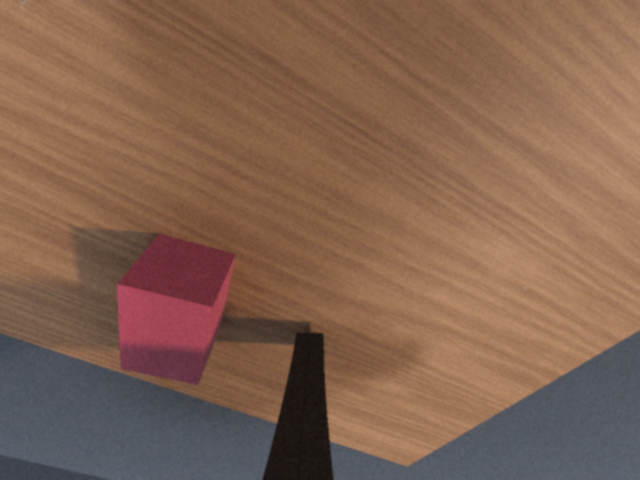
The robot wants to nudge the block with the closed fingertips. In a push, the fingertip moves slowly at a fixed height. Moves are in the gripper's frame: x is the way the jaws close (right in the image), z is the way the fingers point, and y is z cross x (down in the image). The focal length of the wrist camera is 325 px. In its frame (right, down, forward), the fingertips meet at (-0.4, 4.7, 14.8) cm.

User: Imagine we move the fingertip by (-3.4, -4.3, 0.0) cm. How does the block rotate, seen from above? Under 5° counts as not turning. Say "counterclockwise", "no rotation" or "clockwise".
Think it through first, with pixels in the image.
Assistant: The push goes from (310, 342) to (217, 268).
In the image, it goes mostly left.
The center of mass is at (179, 310). Projected to the push's height, it's at (188, 292).
The push's line passes above the center of mass.
Pushing left, above the center of mass, turns it counterclockwise.
Answer: counterclockwise

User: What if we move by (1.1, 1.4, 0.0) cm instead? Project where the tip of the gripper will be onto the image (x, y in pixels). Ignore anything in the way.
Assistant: (336, 362)
